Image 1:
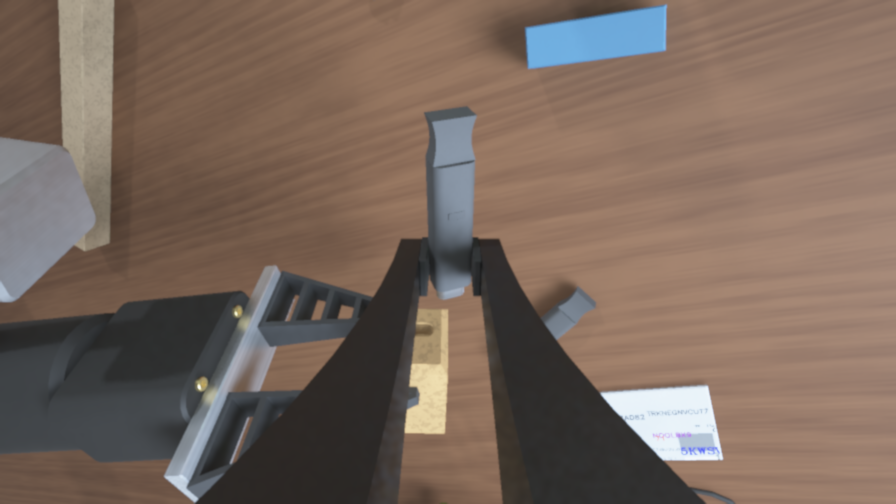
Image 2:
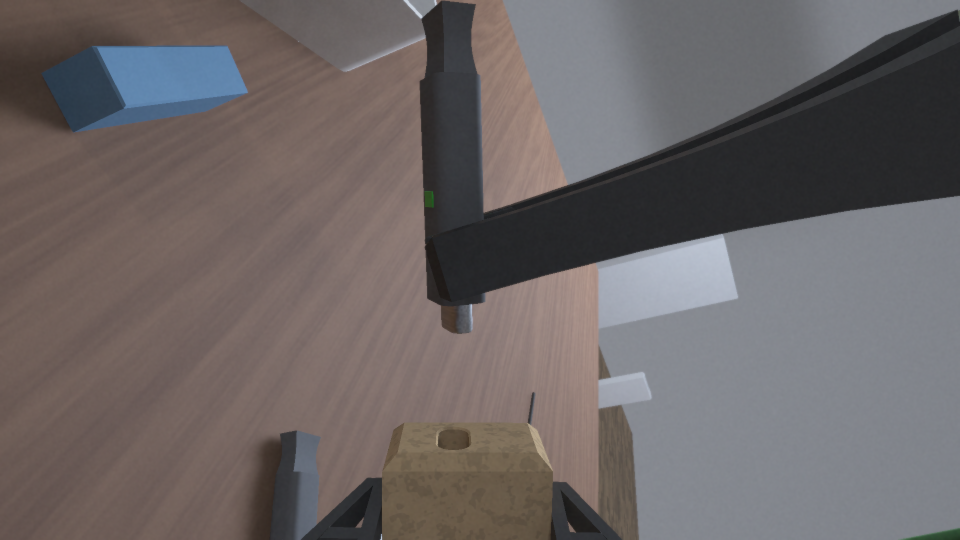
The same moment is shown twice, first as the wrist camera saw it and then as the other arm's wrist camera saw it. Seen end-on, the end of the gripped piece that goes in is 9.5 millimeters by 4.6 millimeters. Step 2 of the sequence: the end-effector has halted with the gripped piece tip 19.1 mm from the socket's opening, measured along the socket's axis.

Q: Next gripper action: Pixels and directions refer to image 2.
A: Tilt the gripped piece's back end 3° to the right and 2° further from the camera, pivoting on its tip. Twist it 21° clockwise, as seen from its back end. Shift the gripped piece 10.8 mm nearer to the camera. Then push it straight in.
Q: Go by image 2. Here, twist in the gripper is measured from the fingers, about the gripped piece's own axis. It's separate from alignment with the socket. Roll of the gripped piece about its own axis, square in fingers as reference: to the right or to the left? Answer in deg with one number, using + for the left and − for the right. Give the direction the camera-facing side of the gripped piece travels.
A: -21
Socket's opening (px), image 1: (418, 329)
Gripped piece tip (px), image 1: (450, 293)
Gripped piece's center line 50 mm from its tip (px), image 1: (450, 157)
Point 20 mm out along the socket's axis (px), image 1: (418, 289)
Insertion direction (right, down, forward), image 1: [-0.03, 0.76, 0.65]
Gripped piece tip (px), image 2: (456, 328)
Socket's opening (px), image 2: (453, 437)
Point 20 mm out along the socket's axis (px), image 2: (455, 335)
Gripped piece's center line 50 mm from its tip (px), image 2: (449, 78)
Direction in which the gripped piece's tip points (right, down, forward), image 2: [0.02, 0.99, 0.14]
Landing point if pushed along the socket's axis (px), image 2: (455, 418)
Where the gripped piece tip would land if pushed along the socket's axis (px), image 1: (448, 330)
